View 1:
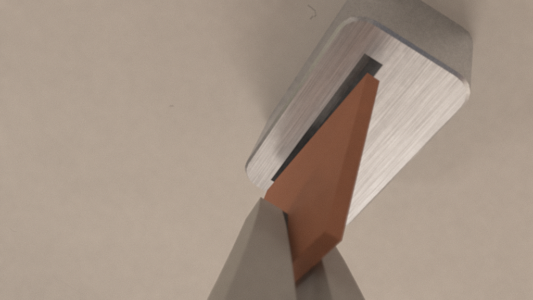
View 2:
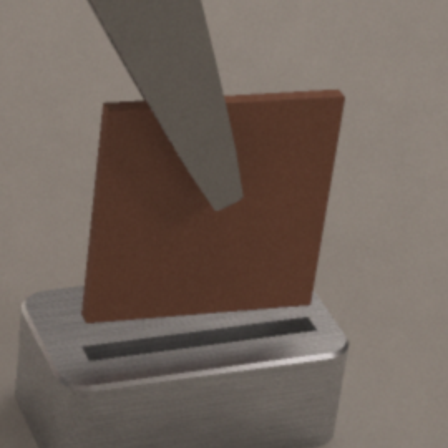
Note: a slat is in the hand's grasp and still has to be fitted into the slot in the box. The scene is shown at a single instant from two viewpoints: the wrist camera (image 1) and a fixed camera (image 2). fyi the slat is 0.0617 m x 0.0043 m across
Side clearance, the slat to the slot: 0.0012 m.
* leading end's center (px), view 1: (317,140)
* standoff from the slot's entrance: 9 mm
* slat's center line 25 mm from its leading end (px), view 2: (208,228)
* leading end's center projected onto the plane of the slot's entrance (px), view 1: (324,124)
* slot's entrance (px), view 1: (321,128)
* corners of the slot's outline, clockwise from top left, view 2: (81,346), (308,316), (317,330), (89,361)
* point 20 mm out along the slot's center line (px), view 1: (306,165)
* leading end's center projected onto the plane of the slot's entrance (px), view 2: (193,339)
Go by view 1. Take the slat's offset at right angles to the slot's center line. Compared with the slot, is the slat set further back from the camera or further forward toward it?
Further forward
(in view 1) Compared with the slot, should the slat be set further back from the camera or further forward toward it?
Further back
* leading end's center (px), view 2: (197,310)
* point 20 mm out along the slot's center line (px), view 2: (208,275)
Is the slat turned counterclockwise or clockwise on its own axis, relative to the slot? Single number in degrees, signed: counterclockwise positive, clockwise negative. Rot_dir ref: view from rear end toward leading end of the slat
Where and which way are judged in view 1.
-2
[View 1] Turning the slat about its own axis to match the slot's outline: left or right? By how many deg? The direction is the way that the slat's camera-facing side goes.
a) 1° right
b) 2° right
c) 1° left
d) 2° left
d
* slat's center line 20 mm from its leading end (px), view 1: (303,182)
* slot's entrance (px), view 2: (200,338)
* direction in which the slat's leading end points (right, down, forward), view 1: [0.26, -0.63, 0.73]
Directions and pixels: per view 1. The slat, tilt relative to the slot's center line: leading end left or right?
left
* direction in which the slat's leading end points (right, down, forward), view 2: [-0.06, 0.86, 0.51]
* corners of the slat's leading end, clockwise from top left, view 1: (367,72), (379,80), (277,195), (267,189)
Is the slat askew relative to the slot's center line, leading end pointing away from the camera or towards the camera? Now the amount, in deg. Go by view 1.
2° towards
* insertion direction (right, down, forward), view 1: [0.28, -0.59, 0.75]
